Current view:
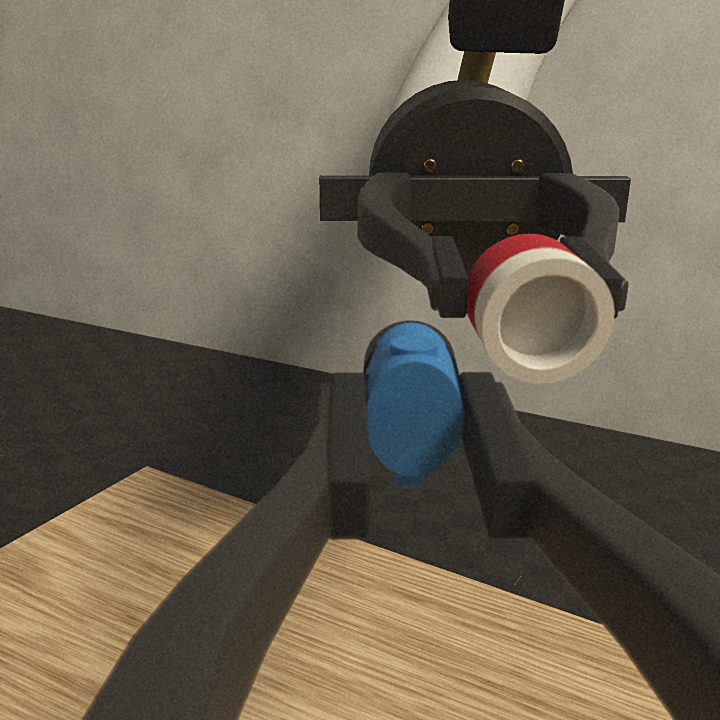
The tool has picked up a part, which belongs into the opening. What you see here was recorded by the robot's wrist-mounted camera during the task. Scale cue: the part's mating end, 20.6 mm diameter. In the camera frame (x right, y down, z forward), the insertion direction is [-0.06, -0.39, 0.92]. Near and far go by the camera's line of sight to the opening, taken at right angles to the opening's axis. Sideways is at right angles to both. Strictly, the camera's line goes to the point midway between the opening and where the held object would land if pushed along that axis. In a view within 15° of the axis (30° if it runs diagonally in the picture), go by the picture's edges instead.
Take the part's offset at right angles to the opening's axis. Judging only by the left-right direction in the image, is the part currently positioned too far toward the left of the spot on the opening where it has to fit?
Yes
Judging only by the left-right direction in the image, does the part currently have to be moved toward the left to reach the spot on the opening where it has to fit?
No
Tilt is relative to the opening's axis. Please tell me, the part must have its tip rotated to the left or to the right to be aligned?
To the left.
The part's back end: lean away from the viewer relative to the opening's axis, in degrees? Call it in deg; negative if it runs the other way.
-6
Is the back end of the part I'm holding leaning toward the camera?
Yes.
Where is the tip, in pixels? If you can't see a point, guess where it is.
(409, 362)
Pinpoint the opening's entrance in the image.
(548, 323)
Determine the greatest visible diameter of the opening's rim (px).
100
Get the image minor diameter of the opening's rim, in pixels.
87
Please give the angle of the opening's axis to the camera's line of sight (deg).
27
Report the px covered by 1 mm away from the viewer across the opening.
3.9
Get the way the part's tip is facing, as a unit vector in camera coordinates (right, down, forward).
[0.03, -0.33, 0.94]
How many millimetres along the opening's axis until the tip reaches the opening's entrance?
4.1 mm
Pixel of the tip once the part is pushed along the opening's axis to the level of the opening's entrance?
(407, 355)
